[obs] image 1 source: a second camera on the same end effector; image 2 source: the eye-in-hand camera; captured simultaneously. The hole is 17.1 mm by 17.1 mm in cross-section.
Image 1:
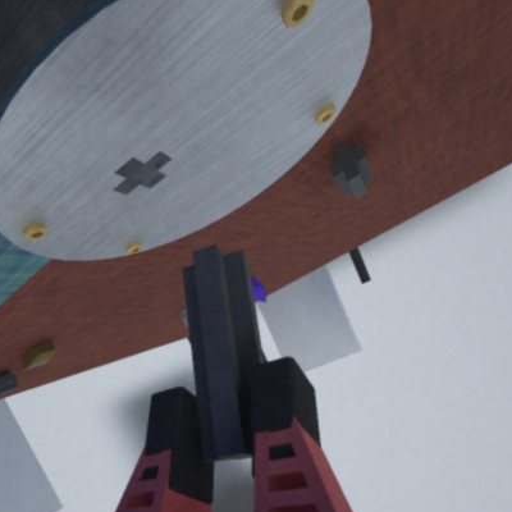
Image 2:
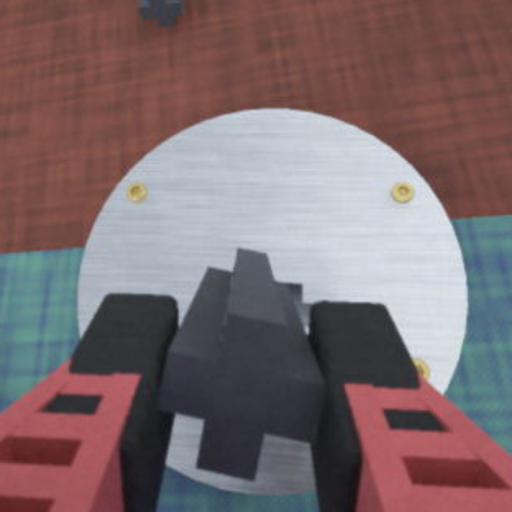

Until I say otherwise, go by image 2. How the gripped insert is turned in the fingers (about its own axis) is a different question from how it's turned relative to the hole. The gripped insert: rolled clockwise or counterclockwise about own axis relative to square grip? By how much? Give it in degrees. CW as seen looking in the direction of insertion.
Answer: Clockwise, 10.0 degrees
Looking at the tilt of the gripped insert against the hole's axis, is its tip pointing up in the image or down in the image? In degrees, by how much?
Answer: Up, 25.3 degrees
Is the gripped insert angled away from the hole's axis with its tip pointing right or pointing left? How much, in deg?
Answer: Left, 5.8 degrees
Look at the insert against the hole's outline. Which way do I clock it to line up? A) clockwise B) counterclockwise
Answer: B
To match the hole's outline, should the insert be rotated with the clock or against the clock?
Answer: against
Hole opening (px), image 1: (142, 174)
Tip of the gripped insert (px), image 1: (215, 265)
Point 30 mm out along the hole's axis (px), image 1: (190, 277)
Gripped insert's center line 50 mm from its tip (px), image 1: (240, 450)
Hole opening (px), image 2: (290, 314)
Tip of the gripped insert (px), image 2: (244, 289)
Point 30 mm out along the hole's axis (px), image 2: (284, 289)
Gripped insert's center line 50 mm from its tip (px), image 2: (241, 391)
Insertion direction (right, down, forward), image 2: [0.16, 0.39, 0.91]
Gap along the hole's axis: 30.7 mm
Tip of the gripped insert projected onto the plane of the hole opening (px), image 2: (258, 314)
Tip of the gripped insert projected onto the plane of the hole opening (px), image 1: (165, 154)
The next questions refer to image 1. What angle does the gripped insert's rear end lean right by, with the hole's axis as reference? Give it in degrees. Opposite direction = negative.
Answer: -15.7
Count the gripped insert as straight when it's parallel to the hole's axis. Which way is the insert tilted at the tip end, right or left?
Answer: Right
